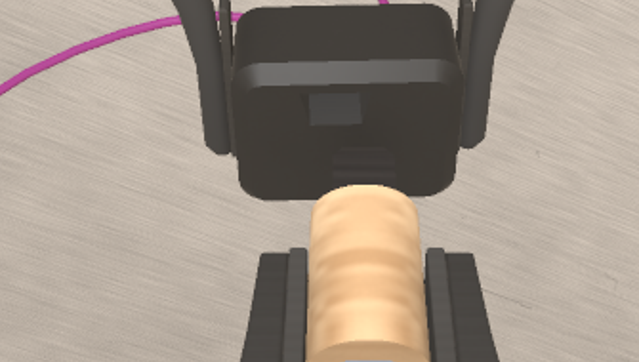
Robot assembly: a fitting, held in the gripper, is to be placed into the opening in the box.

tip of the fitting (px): (363, 156)
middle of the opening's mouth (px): (335, 109)
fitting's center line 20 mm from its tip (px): (365, 261)
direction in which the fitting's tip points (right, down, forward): [0.00, -0.58, 0.81]
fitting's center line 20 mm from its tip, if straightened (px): (371, 263)
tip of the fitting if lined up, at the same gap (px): (336, 117)
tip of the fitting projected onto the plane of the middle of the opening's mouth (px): (362, 148)

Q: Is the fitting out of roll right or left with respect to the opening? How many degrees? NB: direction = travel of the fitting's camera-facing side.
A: 0 degrees

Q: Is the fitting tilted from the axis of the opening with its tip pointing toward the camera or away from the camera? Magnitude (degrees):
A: 1 degree away

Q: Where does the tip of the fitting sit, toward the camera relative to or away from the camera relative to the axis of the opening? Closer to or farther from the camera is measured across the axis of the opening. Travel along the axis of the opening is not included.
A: away

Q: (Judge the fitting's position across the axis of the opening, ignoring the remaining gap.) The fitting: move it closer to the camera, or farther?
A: Closer

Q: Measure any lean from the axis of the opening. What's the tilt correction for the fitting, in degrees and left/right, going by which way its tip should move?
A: 2° left

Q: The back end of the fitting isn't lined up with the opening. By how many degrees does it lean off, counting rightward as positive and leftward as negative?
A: -2°
